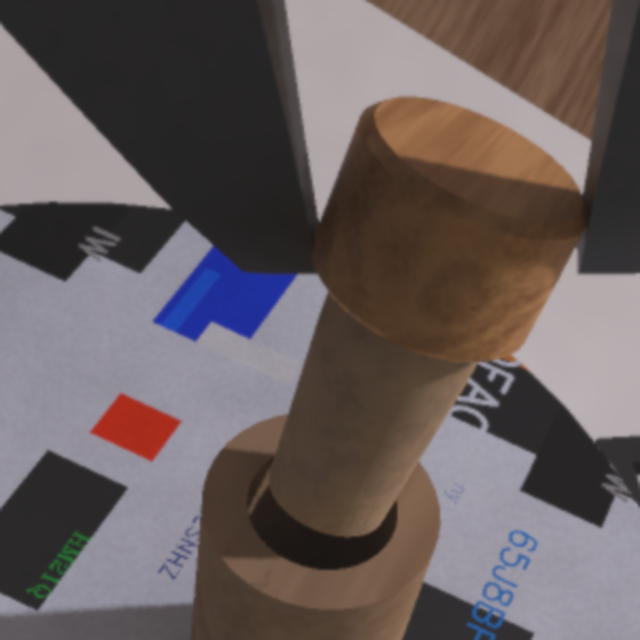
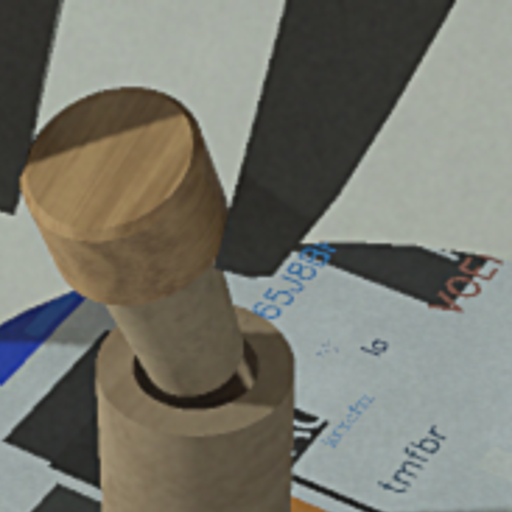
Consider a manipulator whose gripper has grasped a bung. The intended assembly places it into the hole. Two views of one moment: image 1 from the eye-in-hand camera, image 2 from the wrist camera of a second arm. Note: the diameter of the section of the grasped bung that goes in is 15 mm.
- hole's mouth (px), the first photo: x=323, y=505
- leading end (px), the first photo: x=327, y=493
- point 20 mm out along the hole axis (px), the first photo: x=350, y=380
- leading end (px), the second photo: x=194, y=353
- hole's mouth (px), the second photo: x=195, y=366
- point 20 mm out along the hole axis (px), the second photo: x=194, y=239
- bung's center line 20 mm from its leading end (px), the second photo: x=152, y=257
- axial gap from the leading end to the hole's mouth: 2 mm
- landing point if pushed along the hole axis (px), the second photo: x=194, y=366
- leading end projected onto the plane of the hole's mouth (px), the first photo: x=324, y=505
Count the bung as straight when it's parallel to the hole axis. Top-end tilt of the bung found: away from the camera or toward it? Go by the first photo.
The top end is tilted 16° away from the camera.
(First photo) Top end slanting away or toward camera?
away
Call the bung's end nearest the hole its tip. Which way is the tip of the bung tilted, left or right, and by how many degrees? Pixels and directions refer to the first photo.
Left, 10 degrees
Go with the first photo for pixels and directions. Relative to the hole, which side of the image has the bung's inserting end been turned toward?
Left
